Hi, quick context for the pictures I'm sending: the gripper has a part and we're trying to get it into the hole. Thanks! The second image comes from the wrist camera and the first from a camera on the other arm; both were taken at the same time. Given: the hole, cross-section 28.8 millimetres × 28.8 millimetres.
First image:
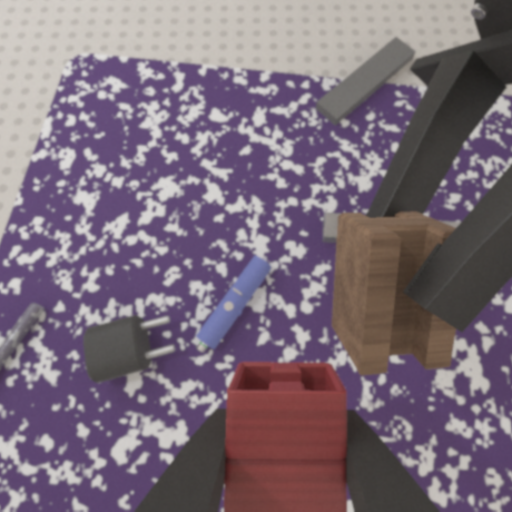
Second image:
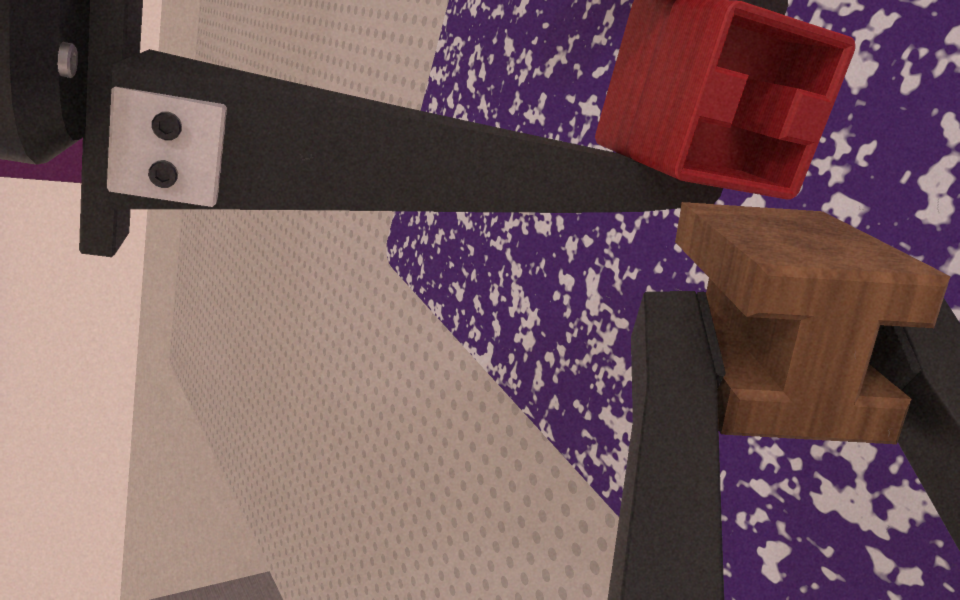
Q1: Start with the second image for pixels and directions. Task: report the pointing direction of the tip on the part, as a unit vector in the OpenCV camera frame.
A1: [0.00, -0.35, 0.94]
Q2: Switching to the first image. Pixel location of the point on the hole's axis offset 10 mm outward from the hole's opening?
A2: (286, 342)
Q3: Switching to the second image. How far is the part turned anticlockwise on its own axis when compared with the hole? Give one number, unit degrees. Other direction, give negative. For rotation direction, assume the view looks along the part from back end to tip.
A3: 9
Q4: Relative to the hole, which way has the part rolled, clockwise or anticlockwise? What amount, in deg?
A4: anticlockwise, 9 deg
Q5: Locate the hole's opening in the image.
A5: (767, 108)
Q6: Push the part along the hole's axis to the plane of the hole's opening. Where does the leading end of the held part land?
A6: (708, 256)
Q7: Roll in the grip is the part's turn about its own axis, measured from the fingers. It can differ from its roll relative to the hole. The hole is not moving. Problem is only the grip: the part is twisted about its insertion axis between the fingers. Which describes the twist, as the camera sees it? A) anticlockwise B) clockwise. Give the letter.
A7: B
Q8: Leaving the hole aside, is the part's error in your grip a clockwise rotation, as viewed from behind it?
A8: Yes
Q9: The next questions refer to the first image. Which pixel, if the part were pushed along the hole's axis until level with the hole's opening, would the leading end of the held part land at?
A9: (385, 376)
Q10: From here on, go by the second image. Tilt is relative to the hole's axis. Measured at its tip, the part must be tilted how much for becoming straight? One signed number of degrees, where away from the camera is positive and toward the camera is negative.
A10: -20°
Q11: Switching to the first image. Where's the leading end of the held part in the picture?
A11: (385, 347)
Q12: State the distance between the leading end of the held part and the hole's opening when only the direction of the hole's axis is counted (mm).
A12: 9.0 mm
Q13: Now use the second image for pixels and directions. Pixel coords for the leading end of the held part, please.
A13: (736, 272)
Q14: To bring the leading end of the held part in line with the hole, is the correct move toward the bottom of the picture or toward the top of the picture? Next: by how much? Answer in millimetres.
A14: up, 31.3 mm
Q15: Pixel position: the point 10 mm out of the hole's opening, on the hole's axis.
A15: (805, 118)
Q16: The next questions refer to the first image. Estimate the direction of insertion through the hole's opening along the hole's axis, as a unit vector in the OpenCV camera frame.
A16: [-0.01, 0.99, -0.10]
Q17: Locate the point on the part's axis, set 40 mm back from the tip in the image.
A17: (397, 225)
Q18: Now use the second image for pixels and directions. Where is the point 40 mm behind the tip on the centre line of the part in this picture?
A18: (830, 358)
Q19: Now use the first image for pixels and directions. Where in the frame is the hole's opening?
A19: (286, 374)
